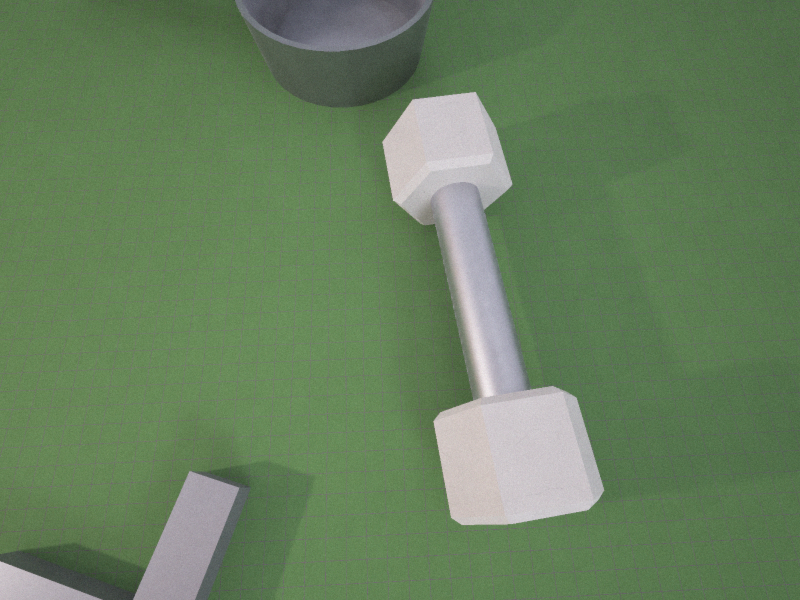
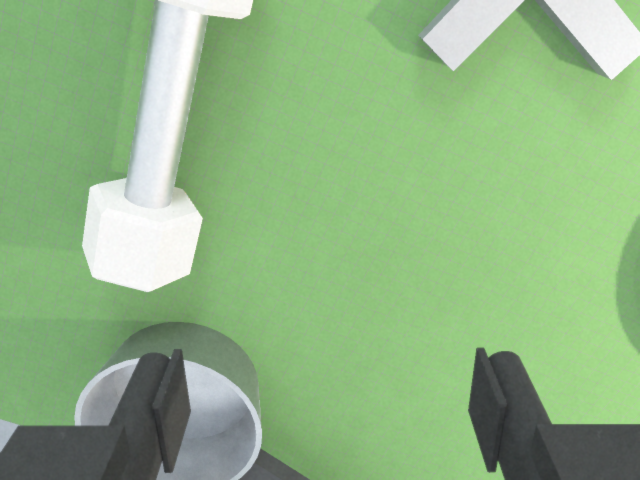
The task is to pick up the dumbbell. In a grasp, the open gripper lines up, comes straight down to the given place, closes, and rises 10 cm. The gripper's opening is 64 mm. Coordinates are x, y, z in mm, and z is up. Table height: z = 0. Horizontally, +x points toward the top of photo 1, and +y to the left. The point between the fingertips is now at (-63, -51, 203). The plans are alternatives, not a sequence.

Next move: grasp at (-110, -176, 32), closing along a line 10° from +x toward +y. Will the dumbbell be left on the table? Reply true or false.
true

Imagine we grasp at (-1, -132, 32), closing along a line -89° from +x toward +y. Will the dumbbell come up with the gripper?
No.
